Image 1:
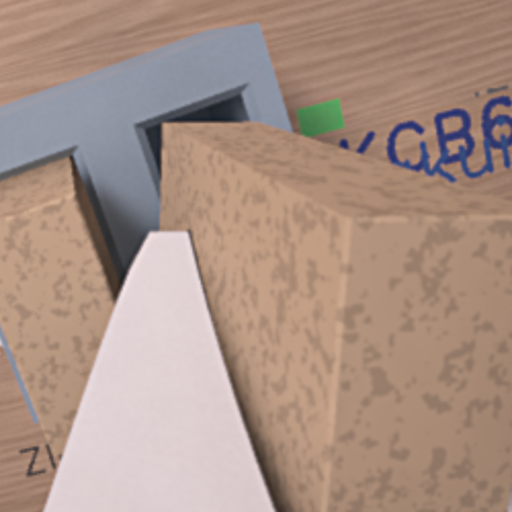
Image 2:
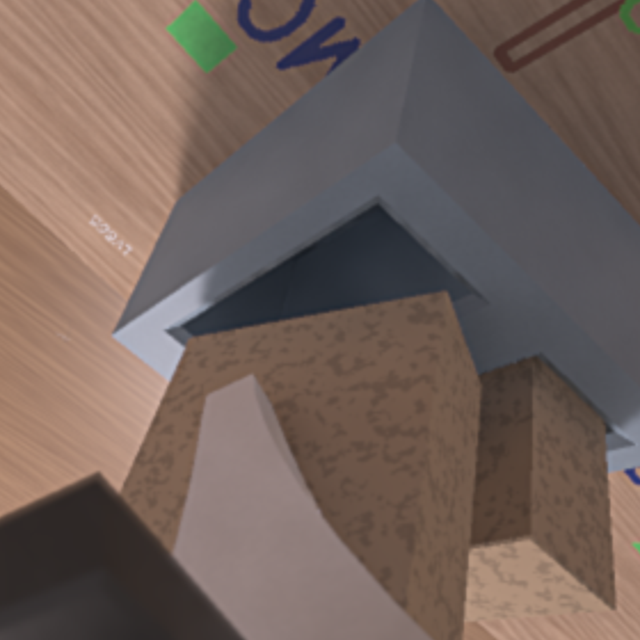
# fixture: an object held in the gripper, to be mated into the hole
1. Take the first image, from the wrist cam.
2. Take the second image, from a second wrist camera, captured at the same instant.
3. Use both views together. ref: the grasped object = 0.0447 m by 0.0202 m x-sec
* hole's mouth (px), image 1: (227, 212)
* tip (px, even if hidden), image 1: (206, 226)
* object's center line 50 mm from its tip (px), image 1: (312, 326)
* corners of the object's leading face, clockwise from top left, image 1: (164, 124), (256, 124), (244, 322), (158, 325)
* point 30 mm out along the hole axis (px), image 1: (272, 253)
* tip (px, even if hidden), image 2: (324, 358)
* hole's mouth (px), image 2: (306, 319)
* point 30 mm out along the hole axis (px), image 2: (270, 454)
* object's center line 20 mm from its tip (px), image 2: (301, 443)
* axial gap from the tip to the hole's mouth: 5 mm
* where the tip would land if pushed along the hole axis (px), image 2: (329, 339)
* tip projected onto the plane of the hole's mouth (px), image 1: (201, 221)
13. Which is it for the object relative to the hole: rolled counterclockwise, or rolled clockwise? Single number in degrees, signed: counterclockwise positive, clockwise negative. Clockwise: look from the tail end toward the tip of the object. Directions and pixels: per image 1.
-20
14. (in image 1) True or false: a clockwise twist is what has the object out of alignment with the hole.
True
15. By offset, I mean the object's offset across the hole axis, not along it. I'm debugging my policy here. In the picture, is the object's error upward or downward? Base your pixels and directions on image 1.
Downward
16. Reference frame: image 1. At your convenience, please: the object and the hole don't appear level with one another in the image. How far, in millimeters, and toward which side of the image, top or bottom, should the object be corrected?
Toward the top, 2 mm
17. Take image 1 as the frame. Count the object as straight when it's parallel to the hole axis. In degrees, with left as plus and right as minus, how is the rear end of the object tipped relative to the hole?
-4°
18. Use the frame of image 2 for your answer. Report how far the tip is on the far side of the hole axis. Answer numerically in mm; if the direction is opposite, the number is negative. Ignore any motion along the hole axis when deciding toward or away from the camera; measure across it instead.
4
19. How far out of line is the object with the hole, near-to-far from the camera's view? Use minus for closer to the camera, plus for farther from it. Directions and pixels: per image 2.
+4 mm
